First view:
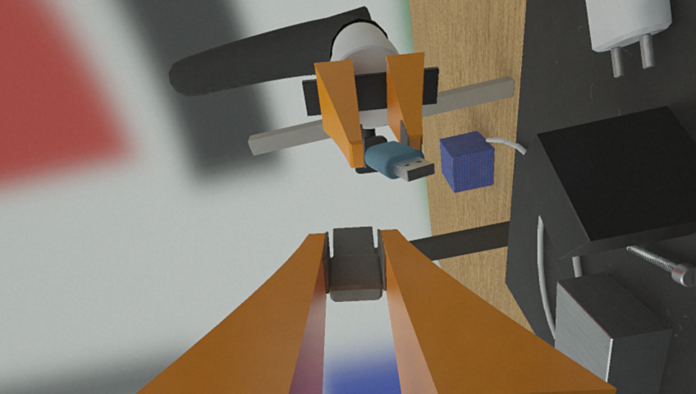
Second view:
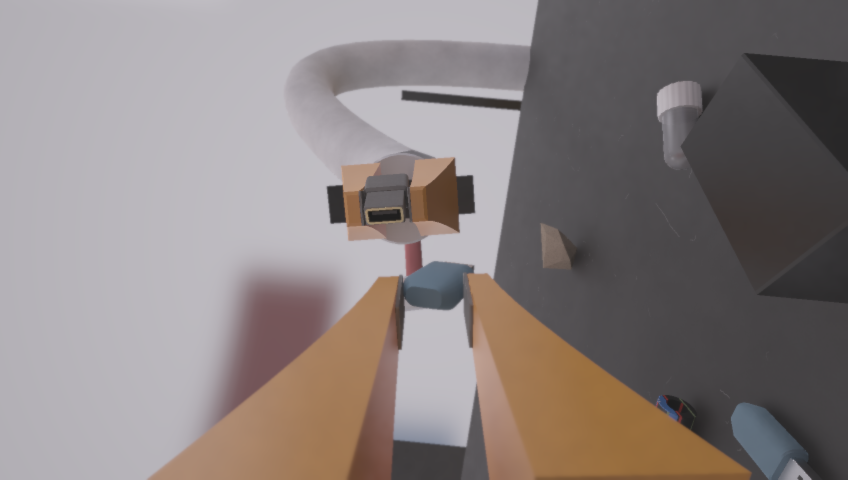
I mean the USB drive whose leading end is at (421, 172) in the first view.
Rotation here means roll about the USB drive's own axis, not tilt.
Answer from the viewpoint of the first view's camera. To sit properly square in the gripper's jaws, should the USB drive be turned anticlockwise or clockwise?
clockwise
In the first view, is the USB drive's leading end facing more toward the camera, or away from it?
toward
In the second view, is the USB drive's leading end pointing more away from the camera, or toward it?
away
